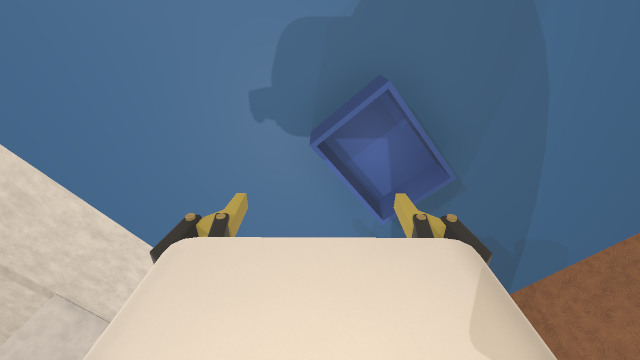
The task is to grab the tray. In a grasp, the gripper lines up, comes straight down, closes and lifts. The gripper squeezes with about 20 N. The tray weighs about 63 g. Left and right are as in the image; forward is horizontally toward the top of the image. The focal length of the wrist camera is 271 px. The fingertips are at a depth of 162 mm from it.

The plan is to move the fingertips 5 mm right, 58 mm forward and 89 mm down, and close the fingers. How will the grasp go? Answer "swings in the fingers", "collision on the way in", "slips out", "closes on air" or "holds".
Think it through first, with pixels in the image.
Open fingertips: (272, 78) and (383, 78)
Their height above the table: 13 mm
Way in: a finger hits the tray at (389, 89).
Answer: collision on the way in
